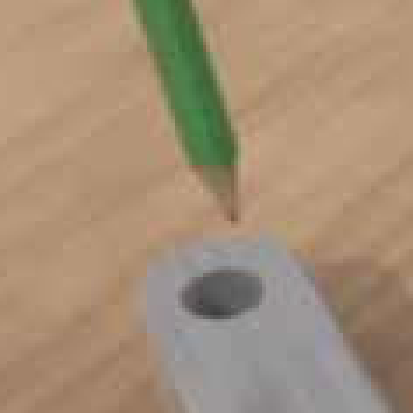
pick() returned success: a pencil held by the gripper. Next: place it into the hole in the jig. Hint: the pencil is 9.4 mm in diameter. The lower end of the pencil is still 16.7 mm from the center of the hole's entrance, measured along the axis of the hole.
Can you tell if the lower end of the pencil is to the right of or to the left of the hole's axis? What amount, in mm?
Right, 4.1 mm
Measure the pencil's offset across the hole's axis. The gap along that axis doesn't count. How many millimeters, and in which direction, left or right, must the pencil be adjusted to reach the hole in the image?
4.1 mm, left
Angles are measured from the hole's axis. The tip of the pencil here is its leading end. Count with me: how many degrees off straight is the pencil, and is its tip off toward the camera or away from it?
4.9 degrees, toward the camera.
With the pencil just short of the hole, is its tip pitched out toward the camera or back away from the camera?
Out toward the camera
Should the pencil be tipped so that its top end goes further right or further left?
right
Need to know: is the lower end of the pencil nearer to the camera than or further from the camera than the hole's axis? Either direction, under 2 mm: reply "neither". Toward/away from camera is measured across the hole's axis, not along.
Nearer
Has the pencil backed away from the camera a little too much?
No
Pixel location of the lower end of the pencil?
[235, 223]
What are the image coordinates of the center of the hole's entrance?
[223, 293]
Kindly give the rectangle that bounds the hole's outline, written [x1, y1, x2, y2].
[180, 268, 266, 319]
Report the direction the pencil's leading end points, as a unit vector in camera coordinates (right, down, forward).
[0.17, 0.77, 0.62]
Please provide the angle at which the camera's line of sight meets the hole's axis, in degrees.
54.5°
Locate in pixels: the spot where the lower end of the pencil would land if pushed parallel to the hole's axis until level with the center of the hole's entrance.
[250, 304]
